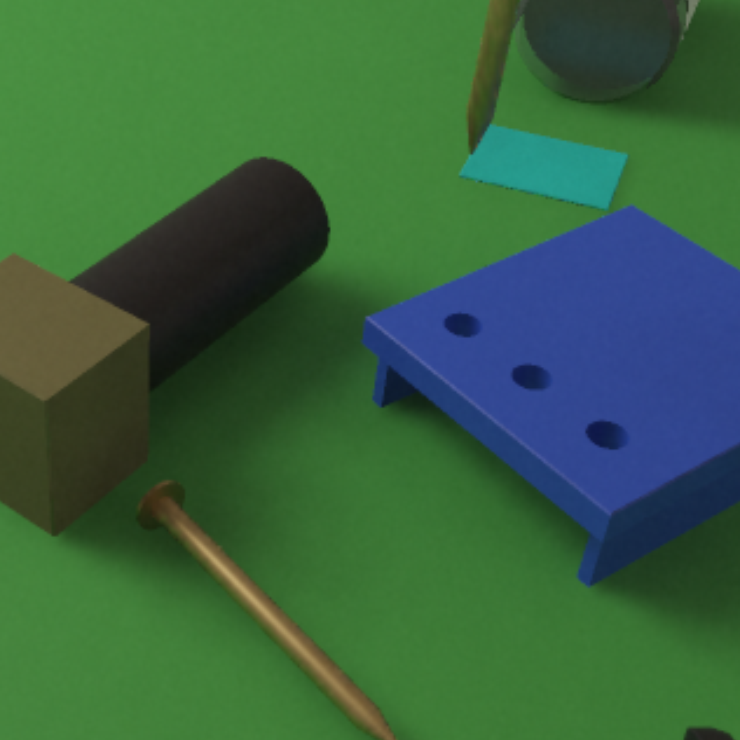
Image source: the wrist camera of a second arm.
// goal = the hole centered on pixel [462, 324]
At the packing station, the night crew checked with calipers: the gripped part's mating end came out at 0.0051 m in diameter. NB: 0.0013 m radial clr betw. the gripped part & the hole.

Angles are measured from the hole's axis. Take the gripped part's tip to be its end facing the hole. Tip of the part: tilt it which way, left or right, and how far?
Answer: 2° to the right
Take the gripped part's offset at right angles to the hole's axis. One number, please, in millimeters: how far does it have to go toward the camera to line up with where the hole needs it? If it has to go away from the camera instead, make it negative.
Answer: +5 mm
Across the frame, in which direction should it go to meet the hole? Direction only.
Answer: right
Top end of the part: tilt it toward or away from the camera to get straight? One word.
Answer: toward
